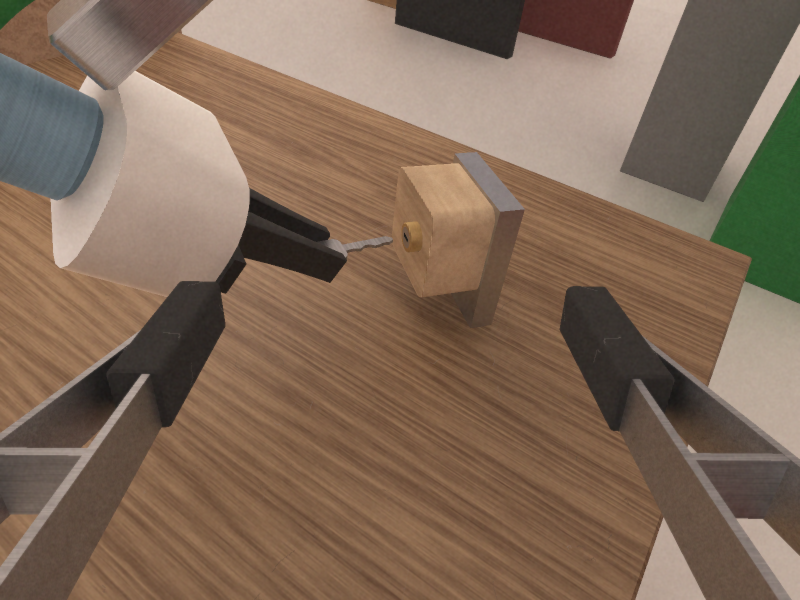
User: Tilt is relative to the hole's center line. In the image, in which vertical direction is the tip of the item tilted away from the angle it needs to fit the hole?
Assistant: Up

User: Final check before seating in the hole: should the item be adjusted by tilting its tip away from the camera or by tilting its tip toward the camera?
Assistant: It should be adjusted by tilting its tip 6° toward the camera.
